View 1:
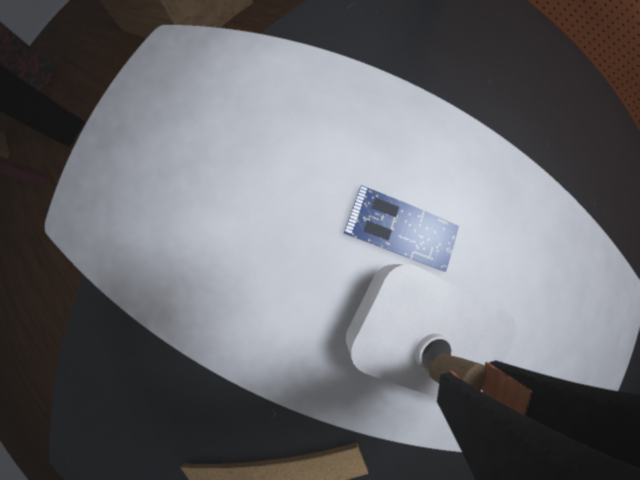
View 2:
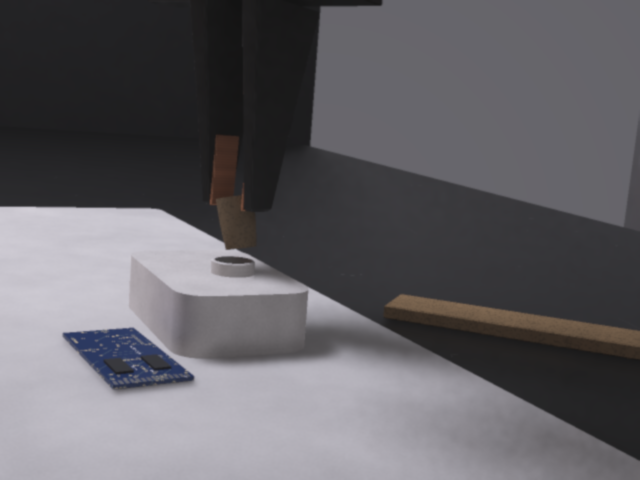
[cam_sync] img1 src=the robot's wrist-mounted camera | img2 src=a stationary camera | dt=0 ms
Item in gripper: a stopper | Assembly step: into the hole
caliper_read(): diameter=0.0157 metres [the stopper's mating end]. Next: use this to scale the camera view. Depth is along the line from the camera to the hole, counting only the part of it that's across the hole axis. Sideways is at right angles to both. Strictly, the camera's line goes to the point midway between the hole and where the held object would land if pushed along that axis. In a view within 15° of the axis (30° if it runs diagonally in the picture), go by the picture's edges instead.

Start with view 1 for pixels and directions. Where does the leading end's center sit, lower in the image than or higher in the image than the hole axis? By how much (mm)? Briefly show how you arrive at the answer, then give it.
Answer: Leading end at (440, 366), hole at (436, 354)
Gap along the axis ≈ 4.8 mm
Pushed straight in, it lands at (436, 363)
Its miss has a component of 7.3 px toward the bottom of the picture
Scale that way ≈ 2.06 px/mm
Offset = 7.3 / 2.06 = 3.5 mm
=> Lower, 3.5 mm
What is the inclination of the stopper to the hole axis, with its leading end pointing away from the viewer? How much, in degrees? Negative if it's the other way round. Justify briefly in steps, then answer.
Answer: Leading end at (440, 366)
20 mm back along its center line: (469, 380)
If it were straight, that would be at (460, 383)
The difference has a component of 6.1 px away from the viewer
At about 1.64 px/mm, that's 6.1 / 1.64 = 3.7 mm
Its tail end leans asin(3.7 / 20) = 11° that way, so its leading end points toward the viewer
=> -11
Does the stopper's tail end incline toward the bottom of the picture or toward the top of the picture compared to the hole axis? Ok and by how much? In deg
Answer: Up, 9°
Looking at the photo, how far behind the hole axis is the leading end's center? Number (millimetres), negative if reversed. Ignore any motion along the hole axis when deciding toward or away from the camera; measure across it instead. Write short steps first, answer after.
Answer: View 1: leading end at (440, 366), hole at (436, 354)
View 2: leading end at (241, 248), hole at (233, 260)
Let g be the gap along the axis, d the offset away from view 1's camera, and s the offset downward in view 1
s ≈ 3.5 mm
In view 1 it looks 5.2 mm out along the axis: 0.55 g + 0.84 d - 0.02 s = 5.2
In view 2 it looks 5.4 mm out along the axis: 0.98 g + 0.19 d + 0.02 s = 5.4
Solving: g = 4.8 mm, d = 3.1 mm
=> +3.1
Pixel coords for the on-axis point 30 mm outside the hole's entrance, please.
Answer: (467, 378)
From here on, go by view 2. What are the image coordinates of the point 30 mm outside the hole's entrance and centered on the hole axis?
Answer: (237, 191)
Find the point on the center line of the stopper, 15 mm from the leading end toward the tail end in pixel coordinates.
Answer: (236, 214)
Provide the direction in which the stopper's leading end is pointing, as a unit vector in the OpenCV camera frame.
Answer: [0.12, 0.99, 0.01]
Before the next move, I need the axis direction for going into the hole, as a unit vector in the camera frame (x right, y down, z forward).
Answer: [-0.08, 0.98, 0.16]
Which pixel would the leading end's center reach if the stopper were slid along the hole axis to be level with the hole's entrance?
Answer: (240, 259)
